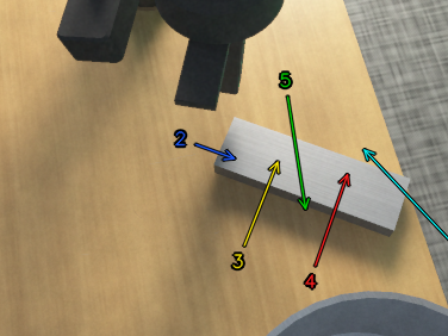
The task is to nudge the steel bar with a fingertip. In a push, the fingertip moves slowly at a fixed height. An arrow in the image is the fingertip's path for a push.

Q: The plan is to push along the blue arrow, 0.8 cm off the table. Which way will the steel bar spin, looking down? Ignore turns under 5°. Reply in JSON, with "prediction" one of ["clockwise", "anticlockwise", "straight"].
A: {"prediction": "straight"}
